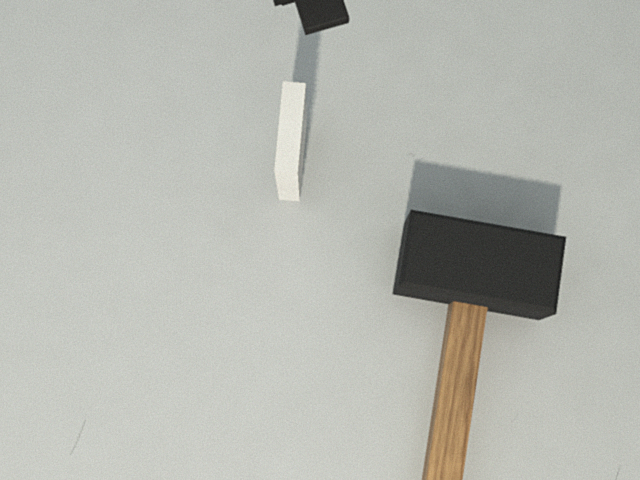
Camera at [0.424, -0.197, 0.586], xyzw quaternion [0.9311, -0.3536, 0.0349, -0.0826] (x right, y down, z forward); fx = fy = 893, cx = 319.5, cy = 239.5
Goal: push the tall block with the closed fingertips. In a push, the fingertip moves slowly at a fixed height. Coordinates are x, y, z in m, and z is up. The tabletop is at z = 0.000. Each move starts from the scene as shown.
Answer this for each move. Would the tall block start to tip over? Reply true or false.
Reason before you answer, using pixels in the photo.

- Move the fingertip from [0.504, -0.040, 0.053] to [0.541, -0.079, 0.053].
Center of mass: [291, 144]
Path: [243, 124] to [329, 131]
The push is 0.053 m up, and the edge of the base is 0.007 m past the center of mass.
Tipping takes table friction over about 0.1, and most tables have more.
Answer: true

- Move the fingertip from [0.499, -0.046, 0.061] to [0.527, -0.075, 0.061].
Center of mass: [291, 144]
Path: [242, 131] to [309, 136]
The push is 0.061 m up, and the edge of the base is 0.007 m past the center of mass.
Tipping takes table friction over about 0.1, and most tables have more.
Answer: true
